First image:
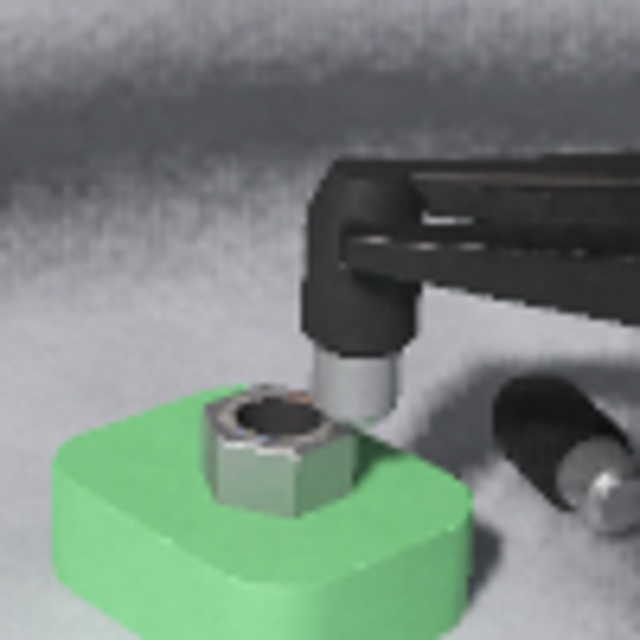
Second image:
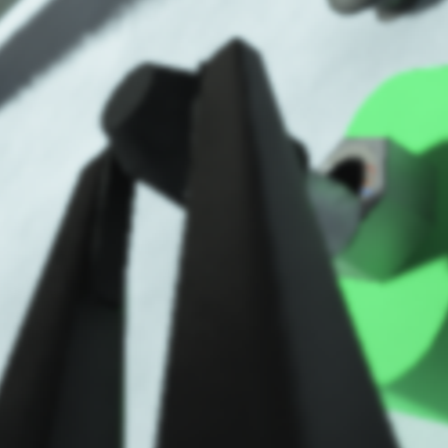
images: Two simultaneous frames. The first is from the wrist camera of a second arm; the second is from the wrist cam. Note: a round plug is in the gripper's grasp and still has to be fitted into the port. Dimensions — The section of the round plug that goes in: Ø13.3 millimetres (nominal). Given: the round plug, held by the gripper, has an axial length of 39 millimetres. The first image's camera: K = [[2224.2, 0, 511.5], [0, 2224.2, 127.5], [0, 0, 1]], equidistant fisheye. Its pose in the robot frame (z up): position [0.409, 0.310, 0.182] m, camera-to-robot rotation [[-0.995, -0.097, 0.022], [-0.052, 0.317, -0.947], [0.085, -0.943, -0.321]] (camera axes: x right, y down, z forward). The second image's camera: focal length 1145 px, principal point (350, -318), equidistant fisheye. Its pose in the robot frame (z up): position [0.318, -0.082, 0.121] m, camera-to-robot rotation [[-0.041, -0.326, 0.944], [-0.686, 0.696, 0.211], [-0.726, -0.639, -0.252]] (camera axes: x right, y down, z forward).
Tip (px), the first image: (353, 414)
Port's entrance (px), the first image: (278, 417)
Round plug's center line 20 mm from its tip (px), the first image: (361, 292)
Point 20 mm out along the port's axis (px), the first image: (284, 297)
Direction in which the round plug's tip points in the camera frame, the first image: [-0.08, 0.95, 0.29]
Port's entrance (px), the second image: (337, 192)
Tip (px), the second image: (337, 236)
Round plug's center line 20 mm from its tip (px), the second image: (234, 170)
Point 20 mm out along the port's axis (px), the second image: (237, 129)
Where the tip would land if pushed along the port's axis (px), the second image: (344, 240)
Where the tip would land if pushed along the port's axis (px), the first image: (352, 422)
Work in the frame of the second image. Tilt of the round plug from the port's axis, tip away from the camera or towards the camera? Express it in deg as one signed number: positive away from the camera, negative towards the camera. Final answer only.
+0.9
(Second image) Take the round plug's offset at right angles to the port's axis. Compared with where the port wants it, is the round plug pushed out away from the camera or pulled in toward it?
Pulled in
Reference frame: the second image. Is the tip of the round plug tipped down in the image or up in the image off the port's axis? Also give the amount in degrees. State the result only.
1.3 deg down
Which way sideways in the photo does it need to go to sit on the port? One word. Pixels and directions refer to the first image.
left
